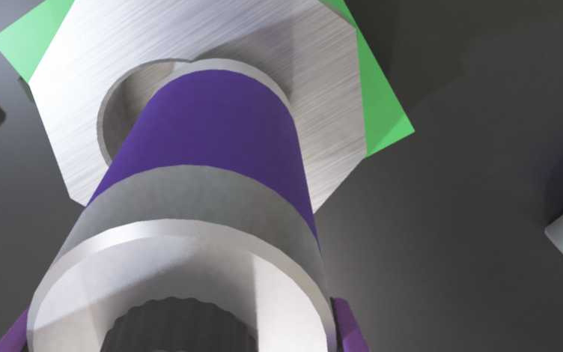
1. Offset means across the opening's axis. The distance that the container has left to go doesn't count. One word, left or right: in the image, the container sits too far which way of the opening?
right
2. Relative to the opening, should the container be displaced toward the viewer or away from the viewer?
Away from the viewer
